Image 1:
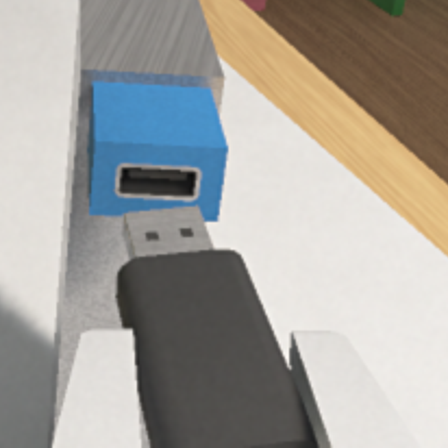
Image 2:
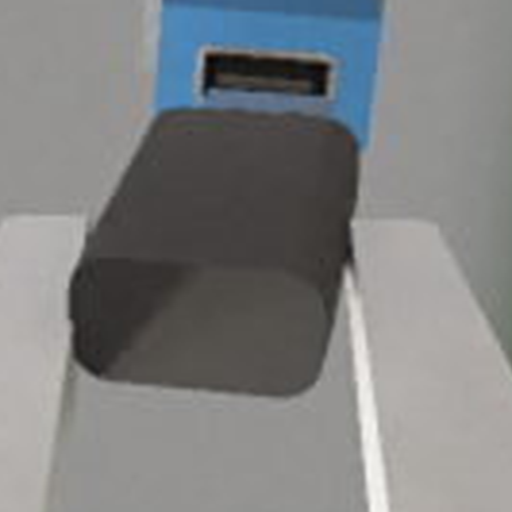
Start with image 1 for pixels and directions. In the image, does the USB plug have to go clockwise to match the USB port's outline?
Yes.

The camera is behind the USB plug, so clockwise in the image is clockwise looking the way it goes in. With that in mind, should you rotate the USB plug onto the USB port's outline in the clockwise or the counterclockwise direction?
Rotate it in the clockwise direction.

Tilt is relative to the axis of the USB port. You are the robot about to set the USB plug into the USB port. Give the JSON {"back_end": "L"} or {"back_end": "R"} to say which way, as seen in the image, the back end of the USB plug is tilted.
{"back_end": "R"}

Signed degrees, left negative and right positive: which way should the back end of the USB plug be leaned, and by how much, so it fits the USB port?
-7°

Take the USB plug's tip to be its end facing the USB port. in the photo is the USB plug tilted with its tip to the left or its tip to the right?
left

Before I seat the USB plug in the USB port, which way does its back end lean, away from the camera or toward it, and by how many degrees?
Away from the camera, by 6 degrees.
